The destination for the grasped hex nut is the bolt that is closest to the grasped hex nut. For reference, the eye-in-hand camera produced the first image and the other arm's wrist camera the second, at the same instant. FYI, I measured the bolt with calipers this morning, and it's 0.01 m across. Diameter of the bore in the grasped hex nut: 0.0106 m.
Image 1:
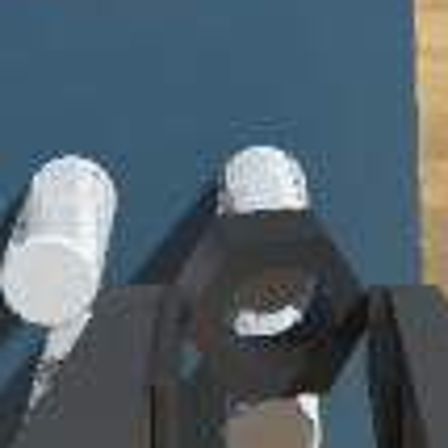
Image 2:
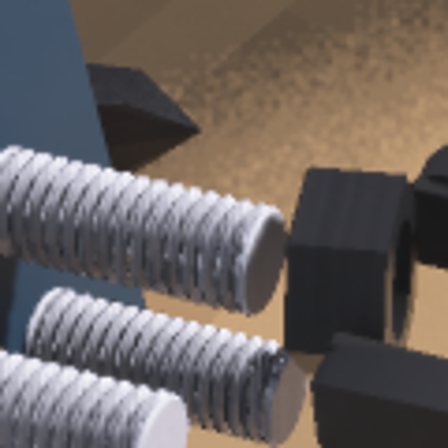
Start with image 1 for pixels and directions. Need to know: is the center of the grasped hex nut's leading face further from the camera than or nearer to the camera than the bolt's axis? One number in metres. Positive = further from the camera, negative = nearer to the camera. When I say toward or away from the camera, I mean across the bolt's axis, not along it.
0.0000

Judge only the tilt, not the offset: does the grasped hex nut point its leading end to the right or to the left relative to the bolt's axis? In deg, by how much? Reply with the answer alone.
11° left
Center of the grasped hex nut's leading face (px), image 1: (262, 286)
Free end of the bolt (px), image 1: (262, 271)
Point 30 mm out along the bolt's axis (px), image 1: (263, 408)
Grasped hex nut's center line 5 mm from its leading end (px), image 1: (272, 305)
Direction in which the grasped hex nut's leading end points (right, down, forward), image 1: [-0.19, -0.31, 0.93]
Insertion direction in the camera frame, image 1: [0.01, -0.32, 0.95]
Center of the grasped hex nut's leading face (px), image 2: (304, 272)
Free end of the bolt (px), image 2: (266, 262)
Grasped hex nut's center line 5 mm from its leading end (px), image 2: (361, 277)
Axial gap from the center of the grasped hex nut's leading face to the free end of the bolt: 0.0035 m
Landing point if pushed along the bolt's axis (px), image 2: (266, 263)
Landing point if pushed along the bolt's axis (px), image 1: (262, 272)
